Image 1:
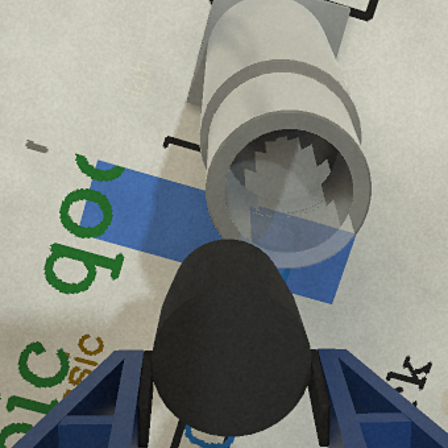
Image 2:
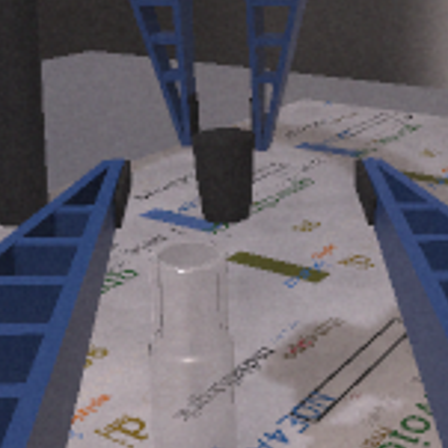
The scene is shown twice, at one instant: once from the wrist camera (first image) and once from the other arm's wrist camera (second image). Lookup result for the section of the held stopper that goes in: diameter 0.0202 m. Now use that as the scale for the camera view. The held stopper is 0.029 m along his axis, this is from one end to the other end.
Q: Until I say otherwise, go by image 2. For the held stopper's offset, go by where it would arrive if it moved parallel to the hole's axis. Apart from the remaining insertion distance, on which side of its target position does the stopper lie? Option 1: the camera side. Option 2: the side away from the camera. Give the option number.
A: 2
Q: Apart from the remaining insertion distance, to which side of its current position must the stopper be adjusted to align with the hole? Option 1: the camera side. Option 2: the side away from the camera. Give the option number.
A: 1
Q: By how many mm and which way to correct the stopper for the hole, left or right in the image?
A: 13.8 mm left
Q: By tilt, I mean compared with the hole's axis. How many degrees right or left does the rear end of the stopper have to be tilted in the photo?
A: 2° right.
